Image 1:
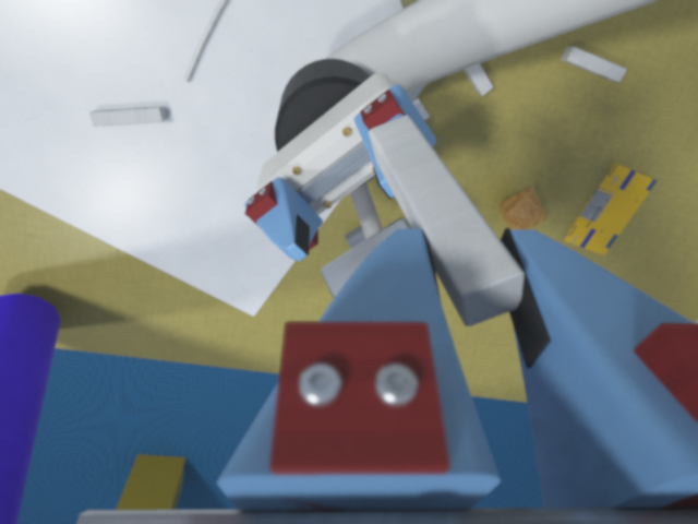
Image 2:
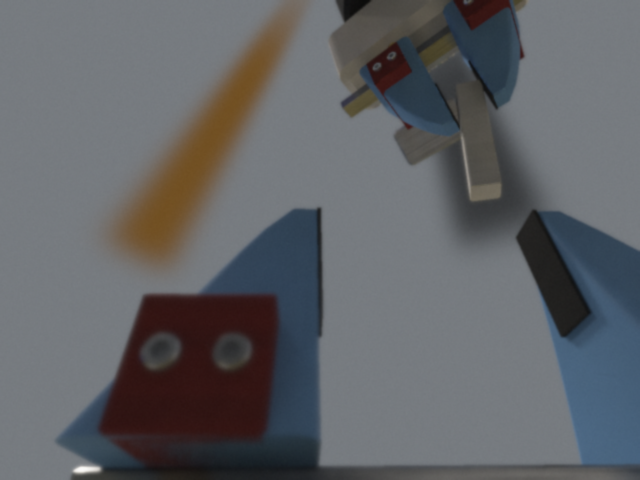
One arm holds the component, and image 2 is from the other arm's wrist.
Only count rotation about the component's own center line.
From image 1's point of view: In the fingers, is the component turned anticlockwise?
Yes
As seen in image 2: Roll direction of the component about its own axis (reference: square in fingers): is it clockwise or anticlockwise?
Clockwise
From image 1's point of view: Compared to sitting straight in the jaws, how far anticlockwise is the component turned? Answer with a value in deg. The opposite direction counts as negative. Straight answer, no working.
17
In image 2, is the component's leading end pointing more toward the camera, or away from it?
Toward
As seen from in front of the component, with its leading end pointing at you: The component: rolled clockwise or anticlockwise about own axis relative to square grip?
Clockwise
